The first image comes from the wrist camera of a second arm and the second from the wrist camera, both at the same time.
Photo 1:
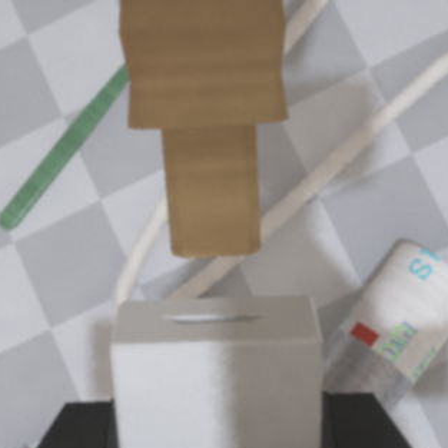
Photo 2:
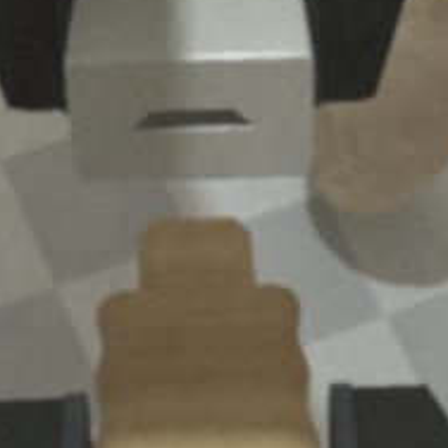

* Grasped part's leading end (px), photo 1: (216, 255)
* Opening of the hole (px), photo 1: (215, 318)
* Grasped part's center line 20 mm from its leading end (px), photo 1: (203, 54)
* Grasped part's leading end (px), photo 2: (193, 224)
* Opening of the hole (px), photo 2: (191, 120)
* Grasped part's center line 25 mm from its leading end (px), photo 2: (204, 403)
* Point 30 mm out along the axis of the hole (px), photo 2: (194, 305)
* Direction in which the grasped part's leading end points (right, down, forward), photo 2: [-0.09, -0.61, 0.79]
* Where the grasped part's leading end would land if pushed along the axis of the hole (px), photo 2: (193, 203)
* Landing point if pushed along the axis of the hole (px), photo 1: (217, 288)

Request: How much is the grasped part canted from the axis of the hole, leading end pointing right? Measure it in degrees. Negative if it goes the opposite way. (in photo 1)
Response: +1

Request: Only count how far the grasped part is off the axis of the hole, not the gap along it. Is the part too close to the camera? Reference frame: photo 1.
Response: No.

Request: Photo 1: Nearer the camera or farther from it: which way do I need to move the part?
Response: Nearer the camera.

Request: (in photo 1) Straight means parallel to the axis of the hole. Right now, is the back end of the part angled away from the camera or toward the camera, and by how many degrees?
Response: Away from the camera, 3 degrees
